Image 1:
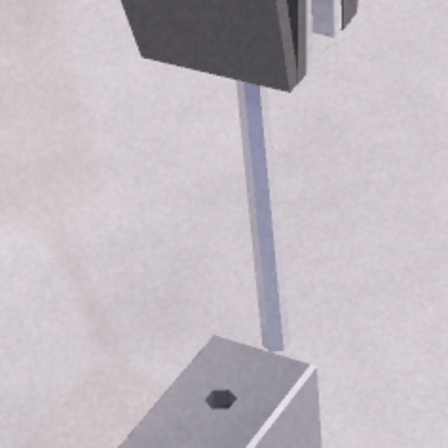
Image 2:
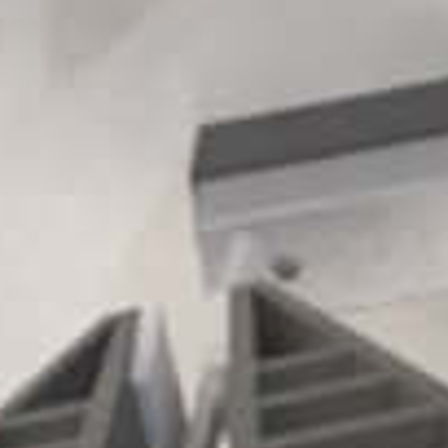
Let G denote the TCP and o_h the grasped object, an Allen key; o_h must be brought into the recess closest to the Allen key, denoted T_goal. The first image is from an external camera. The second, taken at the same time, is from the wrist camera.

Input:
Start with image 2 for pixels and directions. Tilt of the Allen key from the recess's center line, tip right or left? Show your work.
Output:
Tip at [244, 244]
30 mm back along its center line: [223, 347]
If it were straight, that would be at [242, 325]
The difference has a component of 19.5 px left
At about 10.45 px/mm, that's 19.5 / 10.45 = 1.9 mm
Its tail end leans asin(1.9 / 30) = 4° that way, so its tip points right
=> Right

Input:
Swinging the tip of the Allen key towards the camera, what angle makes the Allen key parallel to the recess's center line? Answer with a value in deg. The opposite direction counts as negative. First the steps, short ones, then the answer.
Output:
If it were straight, the Allen key would be seen about 15° from end-on
It's seen about 19° from end-on
Its tail end leans 19 - 15 = 4° away from the camera, so its tip points towards the camera
=> -4

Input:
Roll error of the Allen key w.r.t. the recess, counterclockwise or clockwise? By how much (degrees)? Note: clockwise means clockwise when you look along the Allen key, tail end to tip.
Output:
2 degrees counterclockwise

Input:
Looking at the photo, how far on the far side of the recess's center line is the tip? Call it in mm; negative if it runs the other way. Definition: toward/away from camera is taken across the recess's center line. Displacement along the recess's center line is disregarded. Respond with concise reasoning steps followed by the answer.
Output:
Image 2: tip at [244, 244], recess at [286, 267]
Image 1: tip at [276, 345], recess at [220, 399]
Let g be the gap along the axis, d the offset away from image 2's camera, and s the offset to the right in image 2
s ≈ -4.9 mm
In image 2 it looks -3.0 mm out along the axis: 0.27 g + 0.96 d + 0.05 s = -3.0
In image 1 it looks 5.3 mm out along the axis: 0.75 g + 0.46 d - 0.48 s = 5.3
Solving: g = 6.9 mm, d = -4.8 mm
=> -4.8

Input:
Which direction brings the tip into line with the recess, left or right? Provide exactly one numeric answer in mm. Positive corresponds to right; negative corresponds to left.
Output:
+4.9

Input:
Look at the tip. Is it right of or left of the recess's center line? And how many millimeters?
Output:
4.9 mm left

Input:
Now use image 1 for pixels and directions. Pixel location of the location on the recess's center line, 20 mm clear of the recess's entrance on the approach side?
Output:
[205, 260]

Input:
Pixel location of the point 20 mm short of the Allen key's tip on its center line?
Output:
[261, 190]

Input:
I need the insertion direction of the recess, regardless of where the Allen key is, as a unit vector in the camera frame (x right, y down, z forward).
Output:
[0.09, 0.76, 0.64]

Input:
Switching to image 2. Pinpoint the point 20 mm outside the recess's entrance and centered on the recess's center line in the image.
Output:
[290, 319]

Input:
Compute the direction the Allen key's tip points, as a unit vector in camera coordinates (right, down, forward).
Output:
[0.09, -0.27, 0.96]

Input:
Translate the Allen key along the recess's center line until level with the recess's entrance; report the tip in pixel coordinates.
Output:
[245, 229]

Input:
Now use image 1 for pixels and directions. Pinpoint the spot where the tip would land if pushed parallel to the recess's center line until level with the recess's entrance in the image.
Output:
[280, 391]
